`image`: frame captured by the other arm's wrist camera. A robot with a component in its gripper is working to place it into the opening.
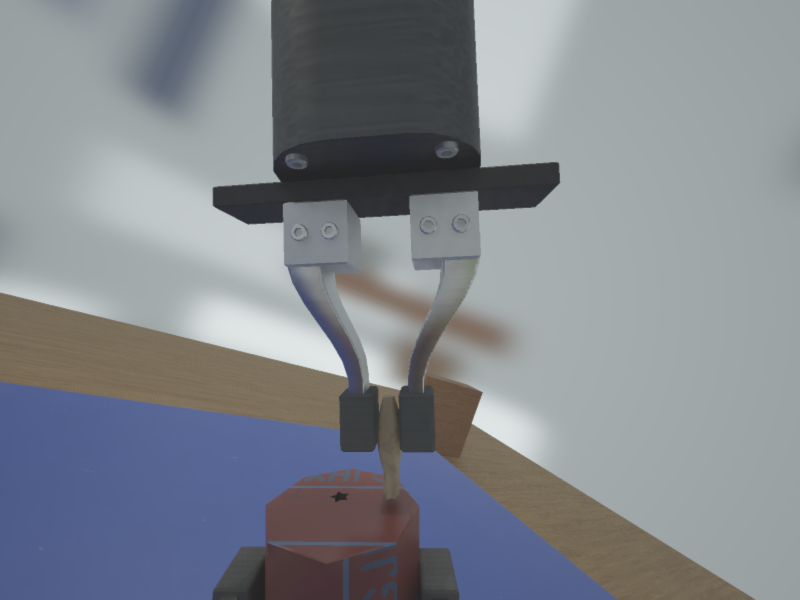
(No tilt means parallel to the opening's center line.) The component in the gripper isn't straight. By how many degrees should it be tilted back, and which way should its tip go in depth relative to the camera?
2°, tip away from the camera
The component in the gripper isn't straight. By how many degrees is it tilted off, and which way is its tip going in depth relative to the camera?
2°, tip toward the camera
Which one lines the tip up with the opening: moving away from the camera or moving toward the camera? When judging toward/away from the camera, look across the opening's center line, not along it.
Away
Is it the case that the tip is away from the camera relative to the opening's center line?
No
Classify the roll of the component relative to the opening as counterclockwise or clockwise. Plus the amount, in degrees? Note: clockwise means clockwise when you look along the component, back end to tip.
Clockwise, 17°
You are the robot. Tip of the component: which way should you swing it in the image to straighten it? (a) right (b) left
b
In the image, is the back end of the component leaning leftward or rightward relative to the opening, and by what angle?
Leftward, 2°
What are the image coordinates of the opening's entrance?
(340, 496)
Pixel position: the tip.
(391, 495)
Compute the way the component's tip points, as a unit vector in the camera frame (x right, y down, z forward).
[0.03, 1.00, -0.05]
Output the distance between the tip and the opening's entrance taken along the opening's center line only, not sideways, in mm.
1.1 mm
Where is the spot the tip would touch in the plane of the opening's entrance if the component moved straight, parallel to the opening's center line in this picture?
(391, 500)
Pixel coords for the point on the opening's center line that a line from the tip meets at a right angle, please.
(340, 492)
